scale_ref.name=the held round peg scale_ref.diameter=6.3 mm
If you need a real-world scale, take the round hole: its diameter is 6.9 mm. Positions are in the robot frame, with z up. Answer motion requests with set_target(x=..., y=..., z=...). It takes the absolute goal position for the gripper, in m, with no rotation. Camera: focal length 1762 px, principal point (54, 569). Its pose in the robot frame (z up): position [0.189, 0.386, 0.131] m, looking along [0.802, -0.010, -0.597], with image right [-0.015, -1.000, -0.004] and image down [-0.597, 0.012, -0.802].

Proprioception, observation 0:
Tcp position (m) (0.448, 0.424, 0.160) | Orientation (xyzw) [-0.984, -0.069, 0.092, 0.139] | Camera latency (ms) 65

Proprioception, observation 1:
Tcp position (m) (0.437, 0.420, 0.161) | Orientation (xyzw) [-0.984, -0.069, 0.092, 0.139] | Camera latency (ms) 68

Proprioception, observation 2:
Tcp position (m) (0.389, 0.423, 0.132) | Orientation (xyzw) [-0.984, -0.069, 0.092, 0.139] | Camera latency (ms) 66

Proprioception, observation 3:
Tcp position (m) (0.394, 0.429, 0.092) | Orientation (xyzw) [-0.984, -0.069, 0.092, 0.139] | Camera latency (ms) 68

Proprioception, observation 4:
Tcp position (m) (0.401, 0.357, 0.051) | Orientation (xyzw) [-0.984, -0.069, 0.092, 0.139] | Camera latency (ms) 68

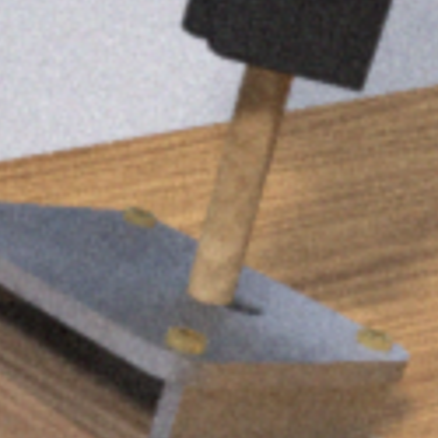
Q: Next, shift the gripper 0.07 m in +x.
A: set_target(x=0.471, y=0.357, z=0.051)

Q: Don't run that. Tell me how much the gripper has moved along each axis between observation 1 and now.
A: (-0.036, -0.063, -0.110)

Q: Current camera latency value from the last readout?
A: 68 ms
